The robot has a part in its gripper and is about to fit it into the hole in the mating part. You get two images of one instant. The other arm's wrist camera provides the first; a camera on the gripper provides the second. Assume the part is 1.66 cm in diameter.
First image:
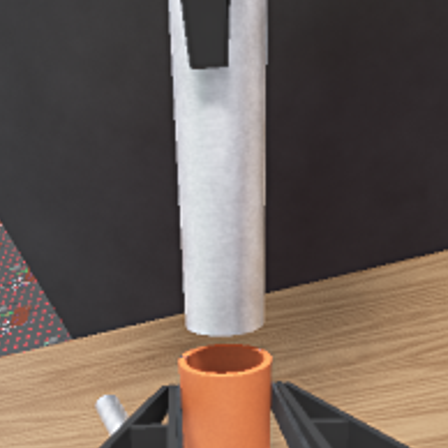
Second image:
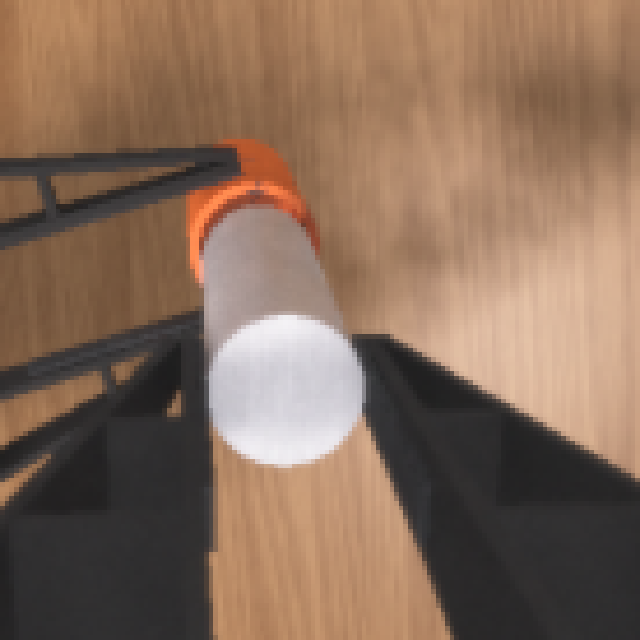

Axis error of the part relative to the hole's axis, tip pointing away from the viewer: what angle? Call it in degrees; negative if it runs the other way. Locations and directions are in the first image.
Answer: 1
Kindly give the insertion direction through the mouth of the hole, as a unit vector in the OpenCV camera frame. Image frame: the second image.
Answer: [-0.02, -0.35, 0.94]
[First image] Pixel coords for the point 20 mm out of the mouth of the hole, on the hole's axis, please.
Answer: (222, 266)
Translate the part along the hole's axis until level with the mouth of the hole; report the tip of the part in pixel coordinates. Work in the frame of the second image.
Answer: (254, 248)
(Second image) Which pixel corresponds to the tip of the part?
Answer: (257, 260)
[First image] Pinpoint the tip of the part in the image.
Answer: (224, 323)
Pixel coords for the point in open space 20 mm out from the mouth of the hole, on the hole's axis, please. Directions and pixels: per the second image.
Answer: (262, 279)
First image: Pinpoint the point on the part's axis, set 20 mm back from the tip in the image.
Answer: (222, 225)
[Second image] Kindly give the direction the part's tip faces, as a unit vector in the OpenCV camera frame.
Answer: [-0.01, -0.35, 0.94]
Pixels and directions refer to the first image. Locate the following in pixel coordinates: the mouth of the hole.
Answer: (224, 359)
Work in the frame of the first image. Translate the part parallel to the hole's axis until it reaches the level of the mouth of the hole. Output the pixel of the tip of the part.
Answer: (225, 359)
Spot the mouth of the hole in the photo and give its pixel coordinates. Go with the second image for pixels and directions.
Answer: (254, 247)
